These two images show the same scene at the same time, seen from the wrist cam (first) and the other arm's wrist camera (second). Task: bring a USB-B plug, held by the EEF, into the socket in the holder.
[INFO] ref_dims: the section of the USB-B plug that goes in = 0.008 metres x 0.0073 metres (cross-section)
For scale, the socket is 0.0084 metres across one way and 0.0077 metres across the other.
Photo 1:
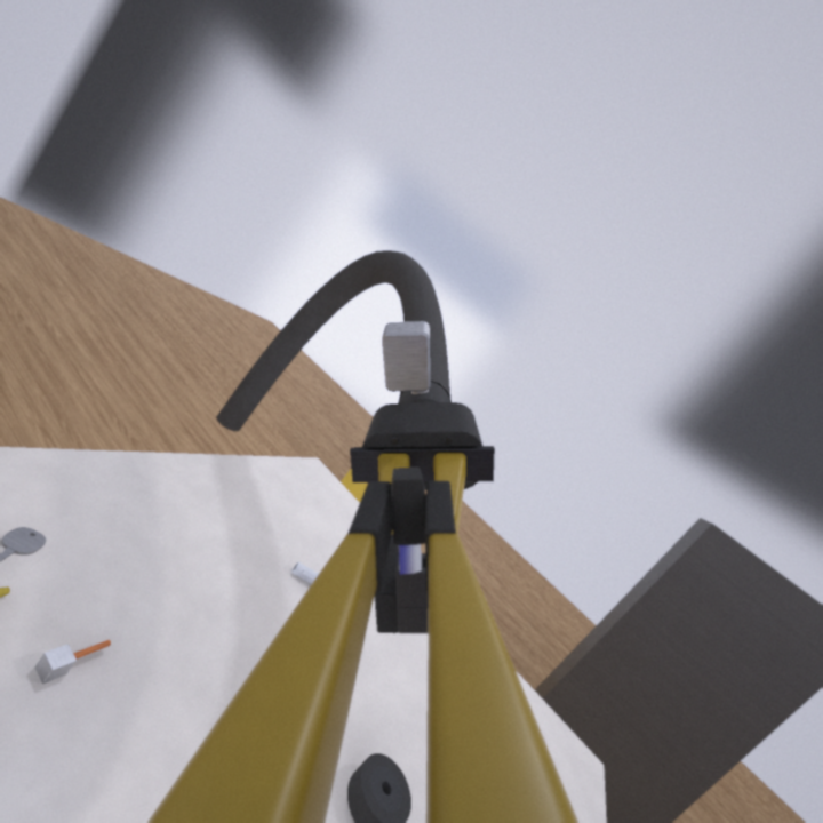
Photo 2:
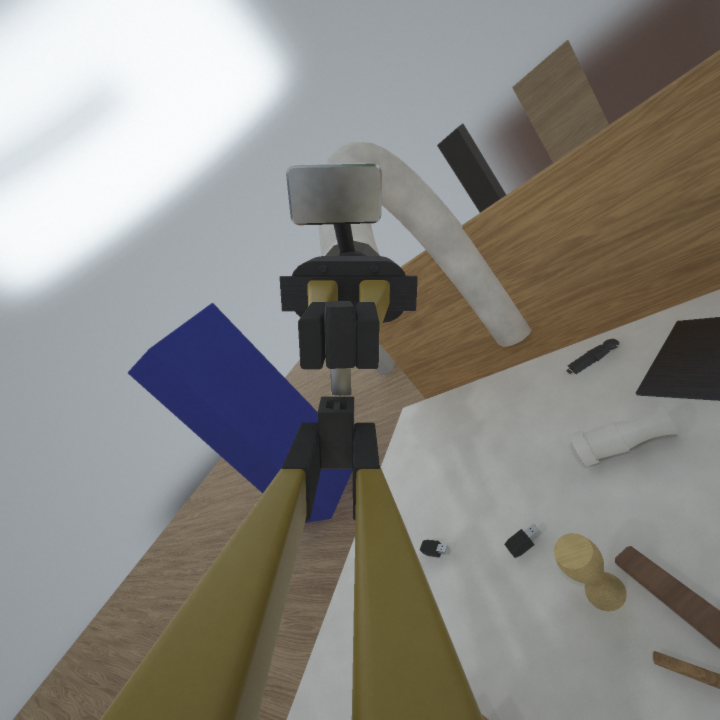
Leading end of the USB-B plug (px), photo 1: (410,567)
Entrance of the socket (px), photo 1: (414,562)
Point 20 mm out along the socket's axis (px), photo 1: (413,510)
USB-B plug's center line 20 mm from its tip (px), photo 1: (408,513)
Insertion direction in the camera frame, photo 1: [0.03, 0.98, 0.19]
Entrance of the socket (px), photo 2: (336,404)
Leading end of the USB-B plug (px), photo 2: (340,391)
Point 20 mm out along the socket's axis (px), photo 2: (335,353)
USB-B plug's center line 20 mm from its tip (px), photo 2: (339,342)
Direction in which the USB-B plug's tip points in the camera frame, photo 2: [0.00, 0.95, 0.32]
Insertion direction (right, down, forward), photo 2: [0.00, 0.94, 0.33]
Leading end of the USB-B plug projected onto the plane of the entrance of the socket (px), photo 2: (340,396)
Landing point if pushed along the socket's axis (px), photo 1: (410,572)
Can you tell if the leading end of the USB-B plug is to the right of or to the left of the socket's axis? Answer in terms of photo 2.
Right
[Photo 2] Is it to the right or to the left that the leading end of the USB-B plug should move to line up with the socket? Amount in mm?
Left, 1.7 mm
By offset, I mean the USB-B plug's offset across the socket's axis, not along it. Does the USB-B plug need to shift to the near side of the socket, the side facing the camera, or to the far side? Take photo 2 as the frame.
near
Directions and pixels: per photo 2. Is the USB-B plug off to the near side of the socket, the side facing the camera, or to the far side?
far
